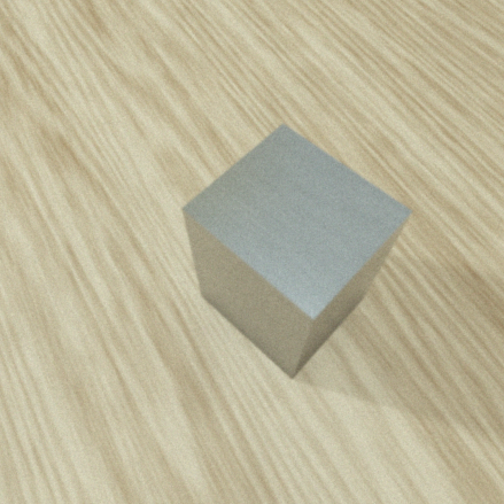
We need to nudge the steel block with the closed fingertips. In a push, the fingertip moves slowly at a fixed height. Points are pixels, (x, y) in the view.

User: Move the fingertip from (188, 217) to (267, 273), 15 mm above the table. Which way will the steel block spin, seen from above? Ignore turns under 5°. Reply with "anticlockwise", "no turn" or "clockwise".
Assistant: no turn
